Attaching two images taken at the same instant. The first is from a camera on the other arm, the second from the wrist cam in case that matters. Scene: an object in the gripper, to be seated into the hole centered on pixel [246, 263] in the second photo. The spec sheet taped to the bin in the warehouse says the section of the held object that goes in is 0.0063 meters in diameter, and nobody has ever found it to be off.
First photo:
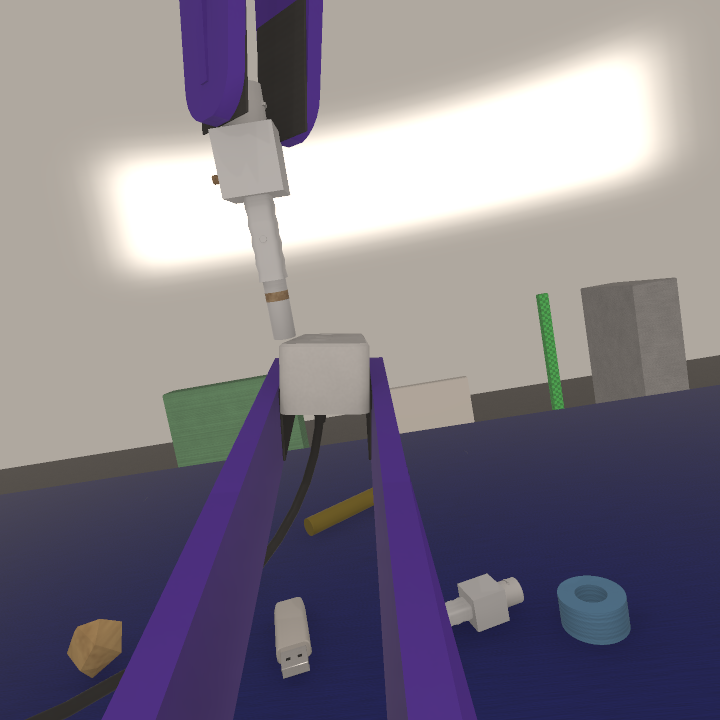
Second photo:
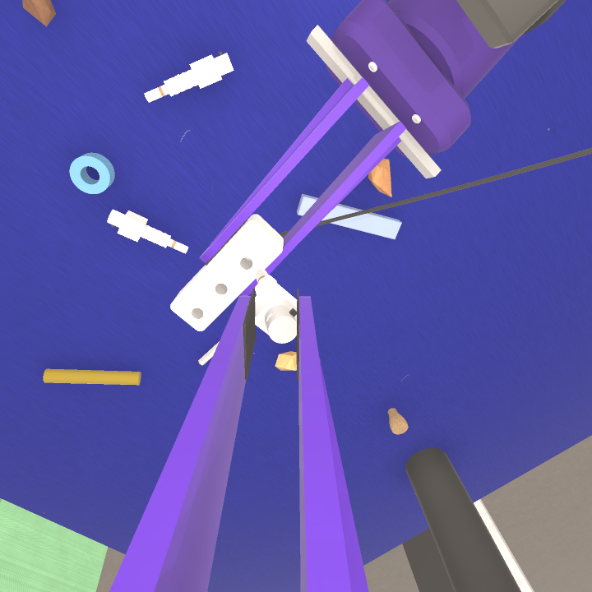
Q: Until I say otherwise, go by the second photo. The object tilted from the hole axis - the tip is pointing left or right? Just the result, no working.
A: Left

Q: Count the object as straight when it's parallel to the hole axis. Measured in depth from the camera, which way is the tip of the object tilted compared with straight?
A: Away from the camera

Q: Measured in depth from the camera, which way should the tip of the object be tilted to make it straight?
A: Toward the camera

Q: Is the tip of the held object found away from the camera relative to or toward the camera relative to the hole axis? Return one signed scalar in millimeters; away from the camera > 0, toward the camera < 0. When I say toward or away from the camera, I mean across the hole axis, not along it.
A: 3.2

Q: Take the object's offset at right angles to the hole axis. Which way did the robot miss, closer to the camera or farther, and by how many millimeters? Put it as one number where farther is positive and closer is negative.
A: +3.2 mm

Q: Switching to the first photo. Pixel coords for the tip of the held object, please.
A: (284, 337)

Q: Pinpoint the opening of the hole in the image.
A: (319, 339)

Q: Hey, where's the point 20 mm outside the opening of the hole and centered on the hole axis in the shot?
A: (318, 268)

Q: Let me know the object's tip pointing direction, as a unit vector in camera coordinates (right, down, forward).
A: [0.15, 0.96, 0.23]

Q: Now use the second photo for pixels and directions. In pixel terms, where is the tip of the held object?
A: (261, 274)

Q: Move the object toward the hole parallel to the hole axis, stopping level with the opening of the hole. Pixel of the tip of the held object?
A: (261, 274)

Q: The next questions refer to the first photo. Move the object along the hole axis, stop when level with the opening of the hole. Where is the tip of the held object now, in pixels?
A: (285, 340)

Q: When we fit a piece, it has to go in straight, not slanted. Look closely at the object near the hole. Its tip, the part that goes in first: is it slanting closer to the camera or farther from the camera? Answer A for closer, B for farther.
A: B

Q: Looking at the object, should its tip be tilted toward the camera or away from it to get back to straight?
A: toward
